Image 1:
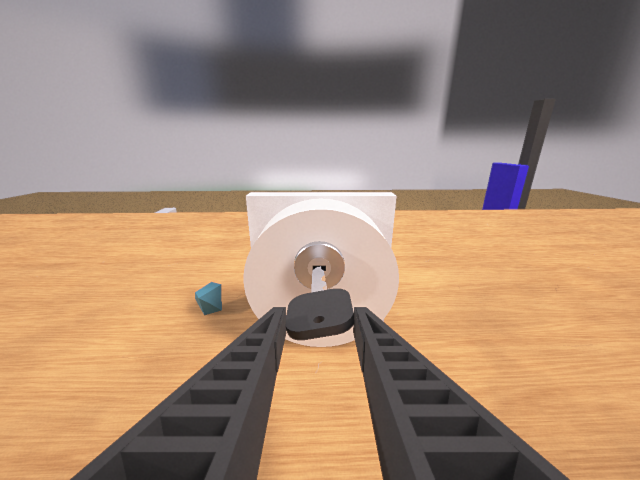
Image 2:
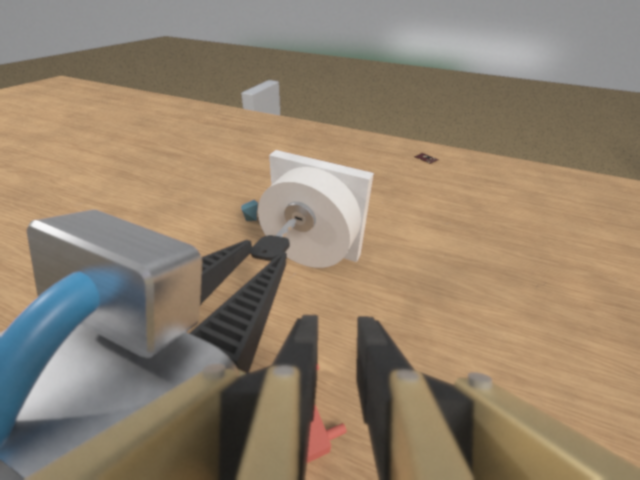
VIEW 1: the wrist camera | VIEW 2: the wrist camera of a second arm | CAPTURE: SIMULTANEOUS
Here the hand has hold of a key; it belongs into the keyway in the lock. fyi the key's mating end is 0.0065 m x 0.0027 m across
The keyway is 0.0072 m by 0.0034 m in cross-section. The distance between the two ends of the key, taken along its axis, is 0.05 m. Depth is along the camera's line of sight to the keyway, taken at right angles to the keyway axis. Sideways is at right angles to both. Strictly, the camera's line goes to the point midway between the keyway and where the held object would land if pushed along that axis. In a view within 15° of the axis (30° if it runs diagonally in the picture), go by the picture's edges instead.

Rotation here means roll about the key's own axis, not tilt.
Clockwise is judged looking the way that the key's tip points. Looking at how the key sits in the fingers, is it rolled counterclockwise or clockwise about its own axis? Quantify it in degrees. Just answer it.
11.1° counterclockwise

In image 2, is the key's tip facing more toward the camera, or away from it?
Away

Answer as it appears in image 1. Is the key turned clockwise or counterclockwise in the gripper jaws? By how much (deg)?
11.1° counterclockwise
